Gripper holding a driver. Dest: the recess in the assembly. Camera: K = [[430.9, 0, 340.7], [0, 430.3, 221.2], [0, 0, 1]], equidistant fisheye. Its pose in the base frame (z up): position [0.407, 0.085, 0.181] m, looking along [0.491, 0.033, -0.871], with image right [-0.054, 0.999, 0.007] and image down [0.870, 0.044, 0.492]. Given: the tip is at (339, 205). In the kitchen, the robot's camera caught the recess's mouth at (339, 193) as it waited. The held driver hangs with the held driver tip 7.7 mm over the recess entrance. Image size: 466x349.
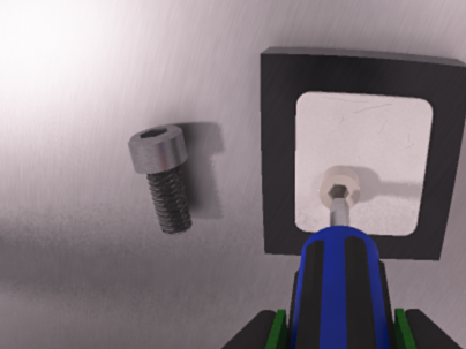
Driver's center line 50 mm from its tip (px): (340, 292)
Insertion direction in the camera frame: [-0.01, -0.49, 0.87]
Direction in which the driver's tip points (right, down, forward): [-0.01, -0.49, 0.87]
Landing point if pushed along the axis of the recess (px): (339, 195)
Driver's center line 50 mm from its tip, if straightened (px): (340, 292)
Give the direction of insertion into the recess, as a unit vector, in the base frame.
[0.00, 0.00, -1.00]
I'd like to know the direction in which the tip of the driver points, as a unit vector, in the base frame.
[0.00, 0.00, -1.00]
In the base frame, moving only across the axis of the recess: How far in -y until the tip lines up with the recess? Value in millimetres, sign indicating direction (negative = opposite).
0.0
